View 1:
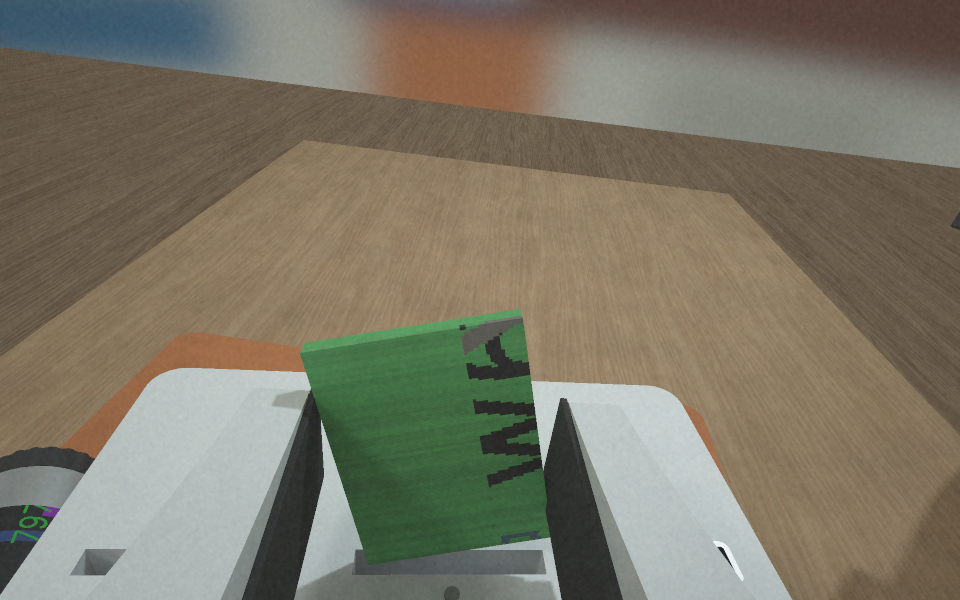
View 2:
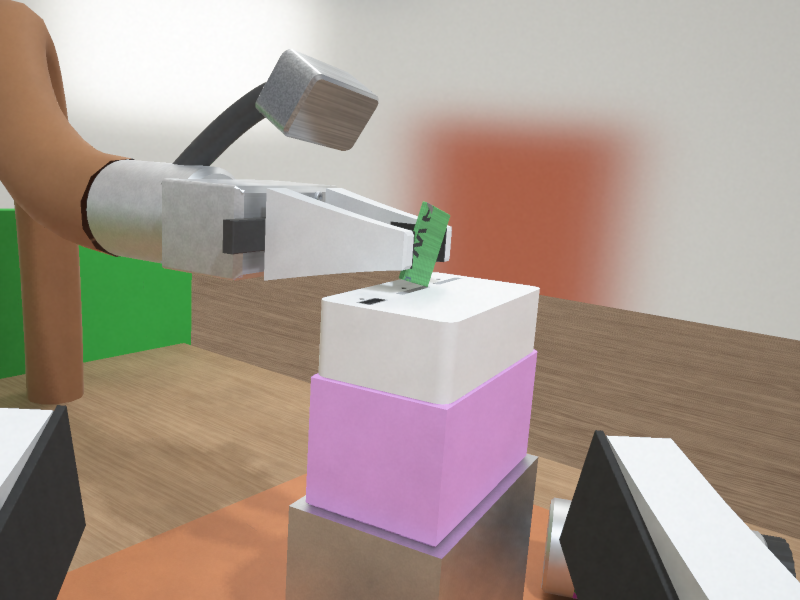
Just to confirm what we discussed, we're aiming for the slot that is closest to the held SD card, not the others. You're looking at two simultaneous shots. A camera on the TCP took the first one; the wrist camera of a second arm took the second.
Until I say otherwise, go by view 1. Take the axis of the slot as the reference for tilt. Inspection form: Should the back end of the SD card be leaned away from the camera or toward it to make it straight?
The back end should be leaned 6° toward the camera.
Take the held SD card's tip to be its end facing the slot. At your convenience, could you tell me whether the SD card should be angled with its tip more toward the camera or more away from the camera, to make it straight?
Away
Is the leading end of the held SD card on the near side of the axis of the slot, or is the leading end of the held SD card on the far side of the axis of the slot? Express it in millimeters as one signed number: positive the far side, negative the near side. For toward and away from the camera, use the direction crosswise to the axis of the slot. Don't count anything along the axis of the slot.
0.3
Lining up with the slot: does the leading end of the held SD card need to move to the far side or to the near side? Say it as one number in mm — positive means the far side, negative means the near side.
-0.3
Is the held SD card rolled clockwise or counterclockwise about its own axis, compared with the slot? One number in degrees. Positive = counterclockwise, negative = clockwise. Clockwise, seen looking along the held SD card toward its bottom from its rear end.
-1
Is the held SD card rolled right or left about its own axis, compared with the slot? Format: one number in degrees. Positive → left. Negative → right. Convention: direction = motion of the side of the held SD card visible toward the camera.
1
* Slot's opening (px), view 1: (451, 561)
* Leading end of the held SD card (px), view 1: (460, 545)
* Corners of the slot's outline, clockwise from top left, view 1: (355, 549), (542, 550), (546, 574), (351, 574)
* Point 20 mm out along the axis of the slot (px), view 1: (464, 455)
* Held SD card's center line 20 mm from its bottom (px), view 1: (431, 420)
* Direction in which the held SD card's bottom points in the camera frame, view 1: [0.15, 0.91, 0.40]
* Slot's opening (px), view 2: (413, 290)
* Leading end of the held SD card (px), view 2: (413, 282)
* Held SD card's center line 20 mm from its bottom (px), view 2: (428, 236)
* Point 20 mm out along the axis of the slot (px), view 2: (417, 241)
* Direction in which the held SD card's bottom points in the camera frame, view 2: [-0.30, 0.95, 0.04]
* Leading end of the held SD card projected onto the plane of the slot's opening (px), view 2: (413, 290)
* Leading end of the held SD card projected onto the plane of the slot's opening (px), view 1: (458, 560)
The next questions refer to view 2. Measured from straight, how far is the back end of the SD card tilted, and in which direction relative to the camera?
9°, away from the camera
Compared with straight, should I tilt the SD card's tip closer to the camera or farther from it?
Farther from the camera.
